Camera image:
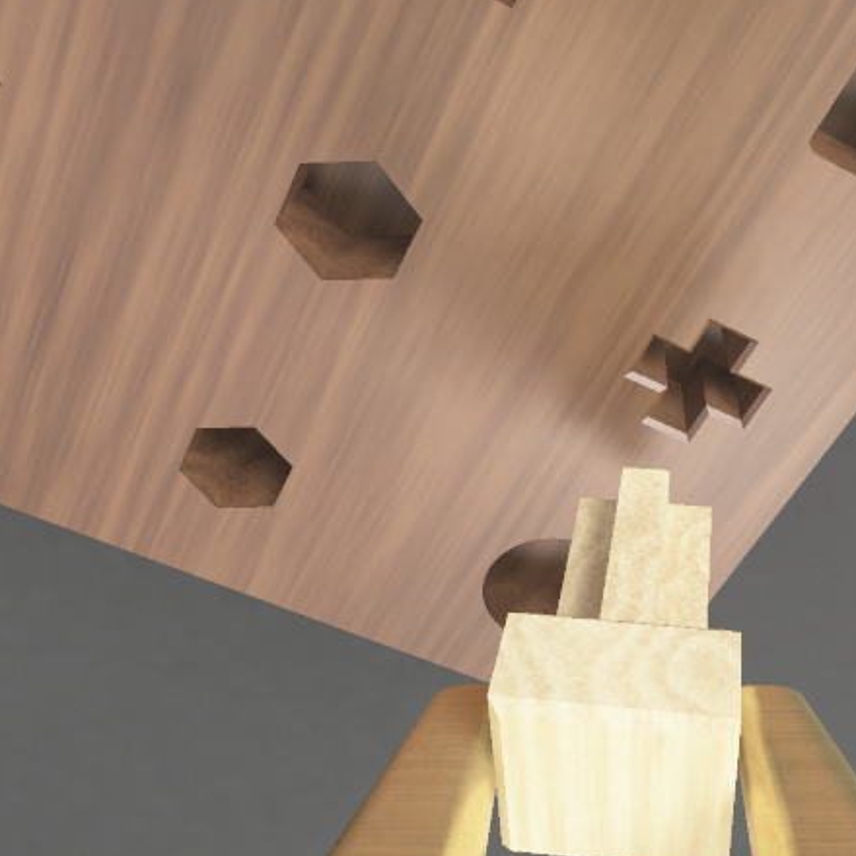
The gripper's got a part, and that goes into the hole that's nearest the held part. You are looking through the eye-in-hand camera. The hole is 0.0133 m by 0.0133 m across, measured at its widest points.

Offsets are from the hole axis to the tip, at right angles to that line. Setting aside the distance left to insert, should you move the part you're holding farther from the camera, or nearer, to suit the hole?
Nearer
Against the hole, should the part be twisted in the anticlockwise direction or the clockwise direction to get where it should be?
clockwise
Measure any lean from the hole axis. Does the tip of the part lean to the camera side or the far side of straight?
It leans to the camera side, by 2°.
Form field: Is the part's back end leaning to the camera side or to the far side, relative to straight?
The back end leans 2° to the far side.
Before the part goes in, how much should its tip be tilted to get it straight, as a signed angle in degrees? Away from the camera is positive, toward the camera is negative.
+2°
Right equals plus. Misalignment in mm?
-6 mm
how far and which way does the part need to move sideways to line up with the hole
6 mm right
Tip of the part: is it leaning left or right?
Right.
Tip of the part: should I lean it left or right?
Left.
